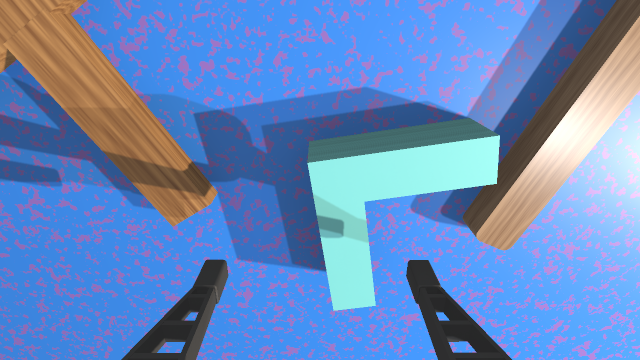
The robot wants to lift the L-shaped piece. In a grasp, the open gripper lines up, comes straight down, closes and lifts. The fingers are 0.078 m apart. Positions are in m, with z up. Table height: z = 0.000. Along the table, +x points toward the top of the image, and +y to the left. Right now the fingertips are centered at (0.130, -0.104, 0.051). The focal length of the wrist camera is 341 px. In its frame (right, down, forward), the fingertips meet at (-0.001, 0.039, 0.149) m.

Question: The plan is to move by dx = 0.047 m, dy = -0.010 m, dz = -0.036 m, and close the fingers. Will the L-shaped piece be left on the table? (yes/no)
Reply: yes

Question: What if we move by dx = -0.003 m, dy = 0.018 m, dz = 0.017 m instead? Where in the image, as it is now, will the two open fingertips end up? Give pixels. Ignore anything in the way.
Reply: (172, 301) and (370, 301)

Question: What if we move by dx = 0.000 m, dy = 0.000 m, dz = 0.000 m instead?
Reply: (227, 268) and (406, 268)

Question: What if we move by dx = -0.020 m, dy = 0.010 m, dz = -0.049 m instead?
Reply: (234, 242) and (366, 242)

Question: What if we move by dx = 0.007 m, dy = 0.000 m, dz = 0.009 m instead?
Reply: (220, 267) and (413, 267)

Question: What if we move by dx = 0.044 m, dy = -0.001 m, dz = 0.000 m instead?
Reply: (217, 175) and (420, 175)

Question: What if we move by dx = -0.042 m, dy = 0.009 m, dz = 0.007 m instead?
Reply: (215, 351) and (382, 351)
